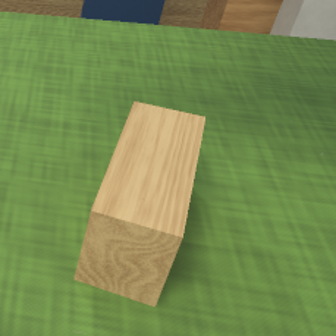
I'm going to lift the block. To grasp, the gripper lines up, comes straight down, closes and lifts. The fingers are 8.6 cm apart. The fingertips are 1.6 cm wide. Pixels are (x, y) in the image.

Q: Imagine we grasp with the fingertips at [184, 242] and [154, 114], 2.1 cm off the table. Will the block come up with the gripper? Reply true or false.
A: false
